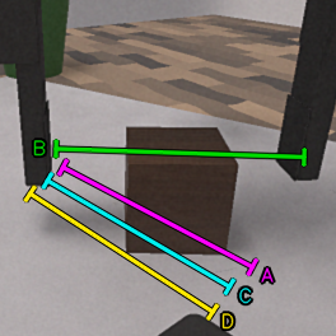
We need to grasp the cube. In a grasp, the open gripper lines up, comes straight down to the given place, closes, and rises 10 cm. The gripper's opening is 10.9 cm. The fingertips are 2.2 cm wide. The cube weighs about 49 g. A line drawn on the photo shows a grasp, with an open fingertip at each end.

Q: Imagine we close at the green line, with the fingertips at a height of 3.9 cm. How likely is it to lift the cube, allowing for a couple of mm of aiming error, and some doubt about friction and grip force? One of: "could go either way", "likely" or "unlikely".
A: likely
